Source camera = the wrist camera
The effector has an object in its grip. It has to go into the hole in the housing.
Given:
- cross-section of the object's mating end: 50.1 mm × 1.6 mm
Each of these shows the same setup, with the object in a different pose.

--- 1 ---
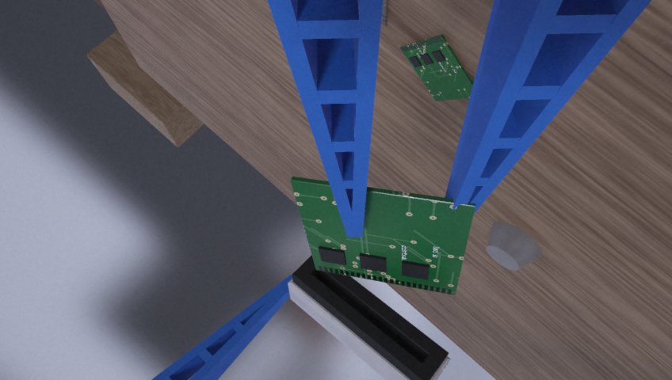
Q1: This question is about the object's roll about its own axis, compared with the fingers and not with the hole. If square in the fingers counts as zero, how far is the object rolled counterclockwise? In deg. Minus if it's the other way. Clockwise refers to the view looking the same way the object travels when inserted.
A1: -15
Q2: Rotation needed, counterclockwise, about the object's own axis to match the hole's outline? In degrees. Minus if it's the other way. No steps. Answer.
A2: -27
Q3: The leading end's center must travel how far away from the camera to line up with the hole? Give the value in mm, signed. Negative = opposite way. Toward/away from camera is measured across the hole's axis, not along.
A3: -7.6
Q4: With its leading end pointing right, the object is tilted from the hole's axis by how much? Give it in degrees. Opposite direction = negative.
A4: 6

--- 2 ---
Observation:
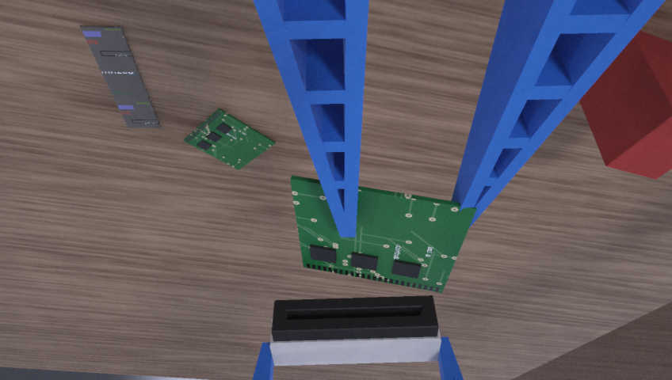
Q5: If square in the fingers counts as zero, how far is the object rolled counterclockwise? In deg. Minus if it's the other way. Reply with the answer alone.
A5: -13
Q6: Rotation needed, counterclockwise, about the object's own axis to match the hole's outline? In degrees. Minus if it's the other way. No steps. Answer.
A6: 13
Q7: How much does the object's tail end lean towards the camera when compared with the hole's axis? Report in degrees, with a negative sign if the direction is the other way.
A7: 12
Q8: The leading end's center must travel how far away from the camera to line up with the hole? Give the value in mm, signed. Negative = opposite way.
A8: -1.2
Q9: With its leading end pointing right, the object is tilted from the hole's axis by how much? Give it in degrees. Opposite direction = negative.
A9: -2

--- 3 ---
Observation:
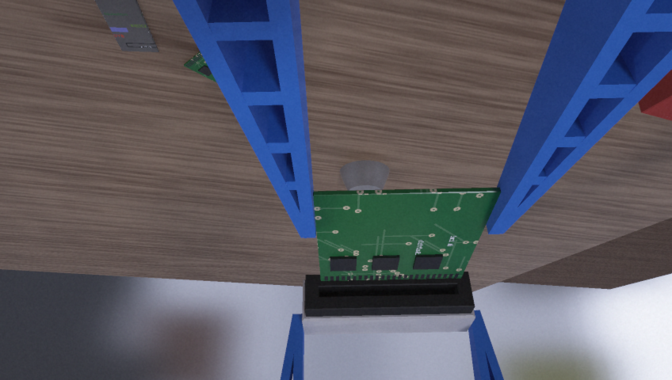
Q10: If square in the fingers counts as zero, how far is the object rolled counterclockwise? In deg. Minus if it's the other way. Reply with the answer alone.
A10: 0
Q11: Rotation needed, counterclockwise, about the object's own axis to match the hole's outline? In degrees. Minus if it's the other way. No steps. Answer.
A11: 0
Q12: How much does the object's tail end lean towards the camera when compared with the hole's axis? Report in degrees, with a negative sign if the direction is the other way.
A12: 0
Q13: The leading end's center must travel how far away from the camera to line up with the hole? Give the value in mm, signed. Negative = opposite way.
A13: 0.0
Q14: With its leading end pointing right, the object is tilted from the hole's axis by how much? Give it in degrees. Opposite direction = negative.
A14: 0

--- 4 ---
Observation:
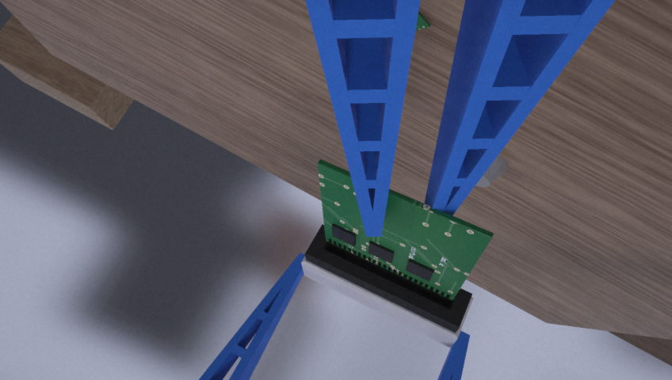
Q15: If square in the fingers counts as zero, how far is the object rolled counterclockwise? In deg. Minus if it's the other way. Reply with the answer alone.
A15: -28
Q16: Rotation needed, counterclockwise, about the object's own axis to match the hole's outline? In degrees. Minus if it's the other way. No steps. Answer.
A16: 0
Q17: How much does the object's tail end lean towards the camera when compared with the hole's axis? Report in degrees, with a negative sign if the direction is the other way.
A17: 0
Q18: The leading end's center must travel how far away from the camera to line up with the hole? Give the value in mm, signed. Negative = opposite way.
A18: 0.7
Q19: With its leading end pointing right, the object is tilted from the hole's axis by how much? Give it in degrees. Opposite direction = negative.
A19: 0
